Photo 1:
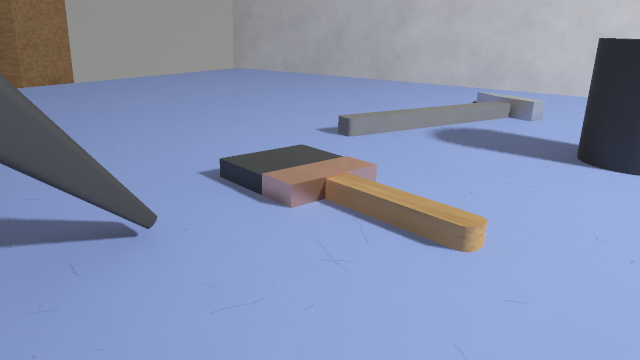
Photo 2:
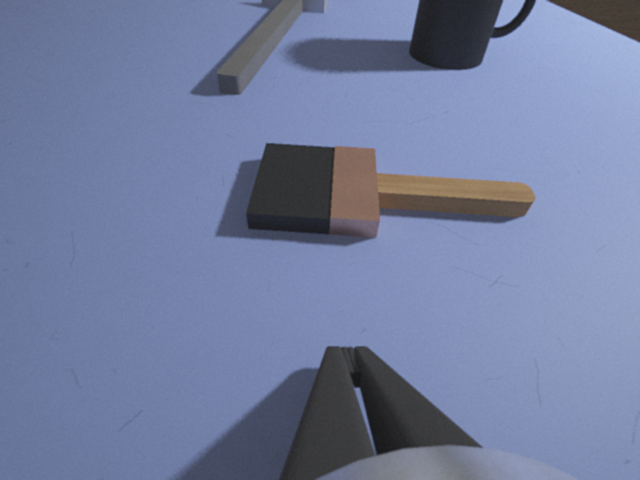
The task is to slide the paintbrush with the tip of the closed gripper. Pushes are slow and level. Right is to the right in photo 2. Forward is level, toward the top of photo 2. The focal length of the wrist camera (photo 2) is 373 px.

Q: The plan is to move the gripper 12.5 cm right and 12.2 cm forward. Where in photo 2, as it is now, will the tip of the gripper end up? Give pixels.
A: (533, 176)

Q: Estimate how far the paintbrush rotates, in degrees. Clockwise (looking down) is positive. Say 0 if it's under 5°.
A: -13

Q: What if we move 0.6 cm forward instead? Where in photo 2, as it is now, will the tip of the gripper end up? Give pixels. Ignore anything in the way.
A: (346, 341)

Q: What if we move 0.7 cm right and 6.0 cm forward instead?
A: (355, 243)
